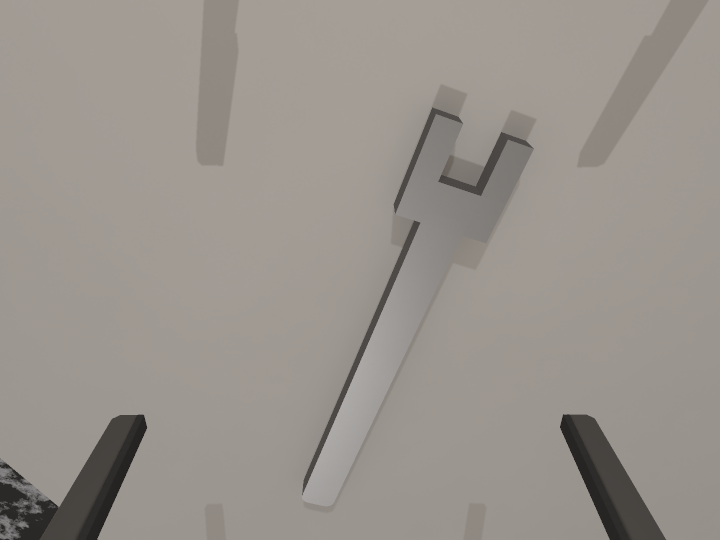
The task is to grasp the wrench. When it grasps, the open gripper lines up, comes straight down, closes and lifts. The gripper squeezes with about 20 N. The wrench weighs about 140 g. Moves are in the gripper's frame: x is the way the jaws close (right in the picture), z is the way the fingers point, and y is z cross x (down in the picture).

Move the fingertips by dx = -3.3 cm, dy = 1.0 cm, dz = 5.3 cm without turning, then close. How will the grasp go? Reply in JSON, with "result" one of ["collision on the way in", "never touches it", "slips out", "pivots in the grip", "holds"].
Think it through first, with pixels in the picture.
Open fingertips: (106, 326) and (404, 326)
Their height above the table: 0.4 cm
Way in: a finger hits the wrench at (405, 337).
Answer: {"result": "collision on the way in"}

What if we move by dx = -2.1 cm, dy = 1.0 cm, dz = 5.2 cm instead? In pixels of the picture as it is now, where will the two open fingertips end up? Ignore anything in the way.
(141, 327) and (440, 327)

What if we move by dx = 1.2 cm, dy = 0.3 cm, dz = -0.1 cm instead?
(196, 433) and (609, 432)

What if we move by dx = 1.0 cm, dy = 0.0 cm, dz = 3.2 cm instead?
(219, 340) and (561, 340)

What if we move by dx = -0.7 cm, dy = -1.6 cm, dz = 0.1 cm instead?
(103, 362) and (540, 362)

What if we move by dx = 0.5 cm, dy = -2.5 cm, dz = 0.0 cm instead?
(149, 332) and (607, 332)

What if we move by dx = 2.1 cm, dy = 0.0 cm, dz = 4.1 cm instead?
(261, 322) and (586, 322)
